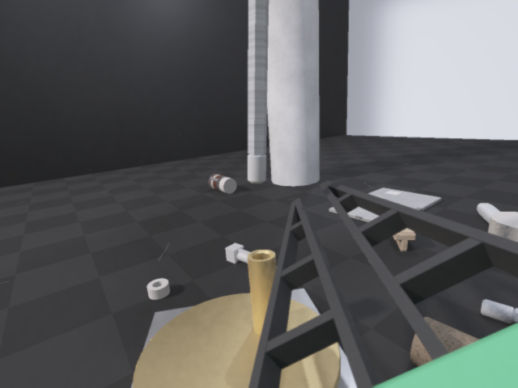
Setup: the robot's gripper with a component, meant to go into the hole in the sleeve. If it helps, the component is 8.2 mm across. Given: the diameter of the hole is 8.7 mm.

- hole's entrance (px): [261, 255]
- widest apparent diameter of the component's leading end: 14 px
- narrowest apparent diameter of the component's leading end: 3 px
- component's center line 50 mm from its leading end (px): [258, 61]
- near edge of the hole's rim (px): [261, 259]
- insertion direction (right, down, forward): [0.08, 0.98, 0.20]
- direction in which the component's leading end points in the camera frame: [-0.01, 0.97, 0.24]
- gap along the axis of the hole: 34.0 mm
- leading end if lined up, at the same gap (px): [255, 183]
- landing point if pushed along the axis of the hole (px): [262, 252]

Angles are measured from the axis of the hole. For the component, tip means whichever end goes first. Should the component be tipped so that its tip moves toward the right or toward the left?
Its tip should move toward the right.

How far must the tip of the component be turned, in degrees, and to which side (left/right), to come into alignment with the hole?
5.1 degrees, right

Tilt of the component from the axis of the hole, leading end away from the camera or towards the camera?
away

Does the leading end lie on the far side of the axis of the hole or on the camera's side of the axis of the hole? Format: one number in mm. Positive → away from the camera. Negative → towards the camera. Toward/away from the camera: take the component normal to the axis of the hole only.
2.7

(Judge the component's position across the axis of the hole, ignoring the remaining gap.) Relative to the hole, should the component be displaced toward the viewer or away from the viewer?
Toward the viewer
